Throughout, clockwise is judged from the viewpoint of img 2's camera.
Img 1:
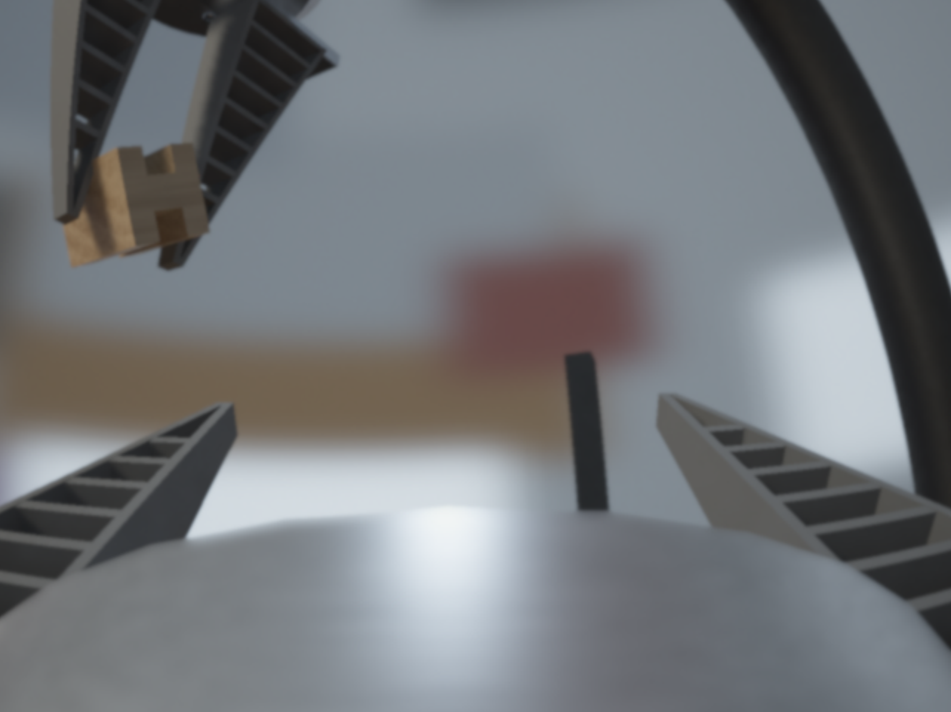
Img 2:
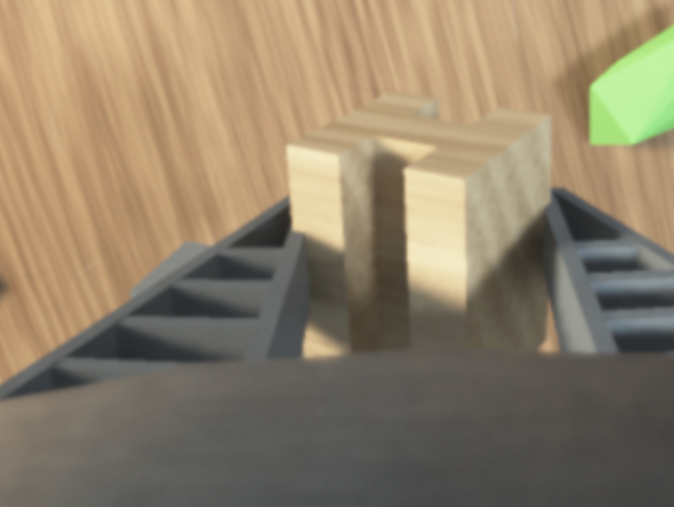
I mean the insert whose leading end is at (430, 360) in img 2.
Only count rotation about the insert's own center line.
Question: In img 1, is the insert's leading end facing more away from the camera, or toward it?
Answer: Toward
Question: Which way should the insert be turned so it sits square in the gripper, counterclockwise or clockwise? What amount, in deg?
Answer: Counterclockwise, 30 degrees
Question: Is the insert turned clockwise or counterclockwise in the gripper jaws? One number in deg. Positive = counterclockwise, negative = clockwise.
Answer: -30
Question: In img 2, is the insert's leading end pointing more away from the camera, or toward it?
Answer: Away
